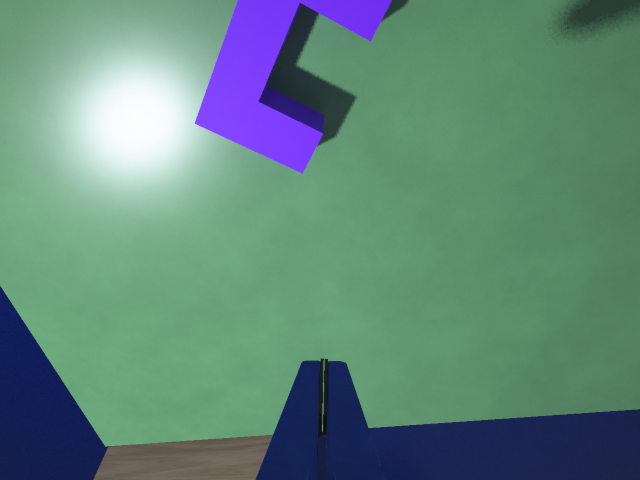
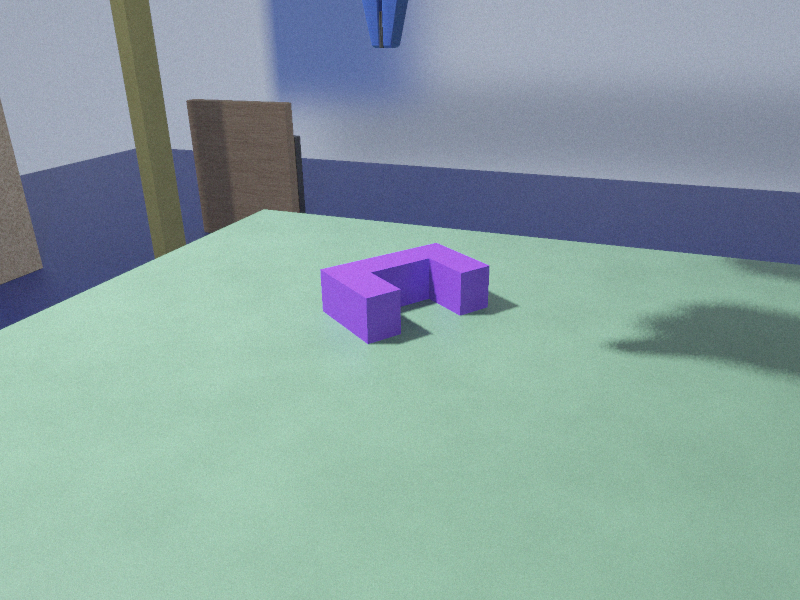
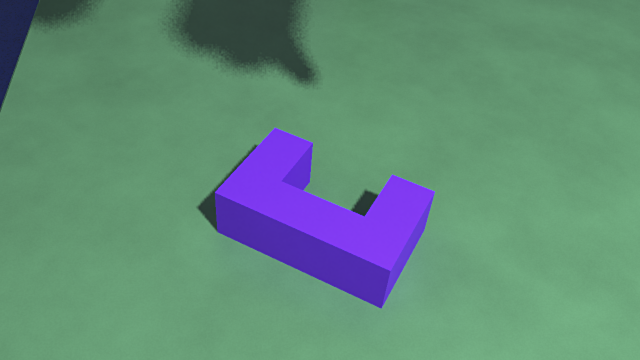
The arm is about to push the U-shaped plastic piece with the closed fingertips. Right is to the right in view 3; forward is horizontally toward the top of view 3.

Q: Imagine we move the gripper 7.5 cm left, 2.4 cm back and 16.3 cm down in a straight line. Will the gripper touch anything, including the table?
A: Yes
